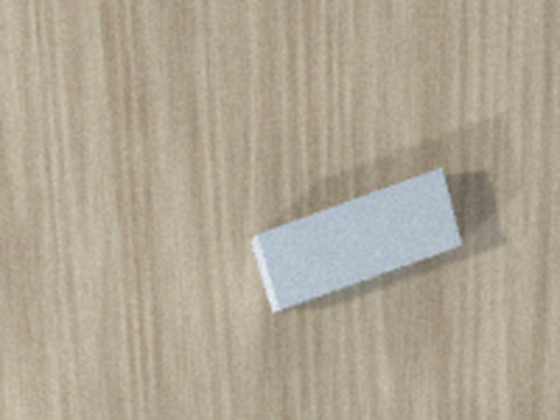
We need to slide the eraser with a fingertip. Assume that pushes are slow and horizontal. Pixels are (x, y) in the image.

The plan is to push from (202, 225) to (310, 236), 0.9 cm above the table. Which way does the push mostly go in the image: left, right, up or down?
right

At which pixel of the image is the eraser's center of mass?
(354, 243)

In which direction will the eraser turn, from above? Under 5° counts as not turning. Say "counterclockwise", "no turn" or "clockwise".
no turn
